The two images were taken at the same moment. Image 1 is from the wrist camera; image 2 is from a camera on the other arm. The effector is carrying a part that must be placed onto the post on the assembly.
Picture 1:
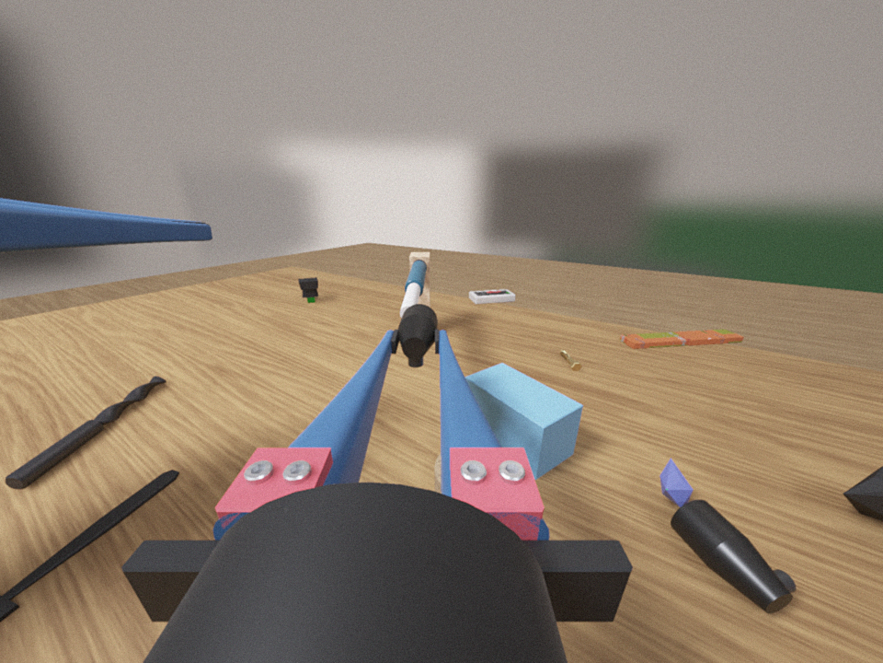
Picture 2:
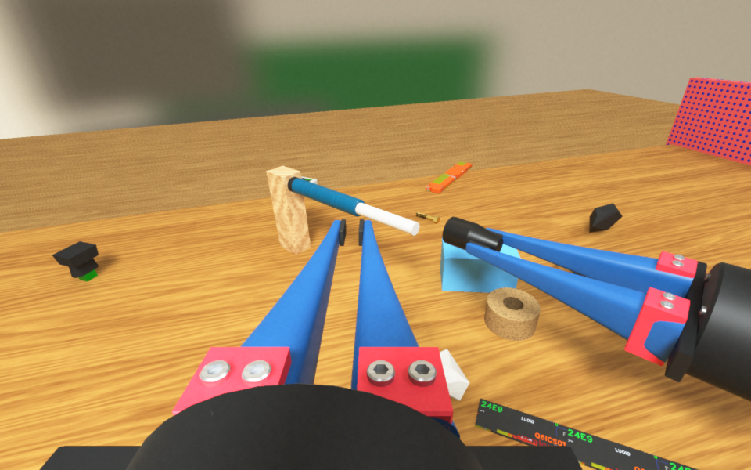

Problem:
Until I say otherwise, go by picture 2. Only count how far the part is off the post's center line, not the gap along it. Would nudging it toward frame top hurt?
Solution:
Yes

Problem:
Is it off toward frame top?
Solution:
Yes

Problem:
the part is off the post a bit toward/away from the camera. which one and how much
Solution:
away, 5.4 mm

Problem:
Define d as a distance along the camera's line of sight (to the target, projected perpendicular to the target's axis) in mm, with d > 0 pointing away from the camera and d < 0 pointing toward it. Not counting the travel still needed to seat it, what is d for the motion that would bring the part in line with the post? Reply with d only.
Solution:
-5.4

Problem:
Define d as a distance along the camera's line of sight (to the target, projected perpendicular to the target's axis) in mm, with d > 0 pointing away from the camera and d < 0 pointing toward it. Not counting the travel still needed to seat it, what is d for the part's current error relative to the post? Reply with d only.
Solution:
5.4
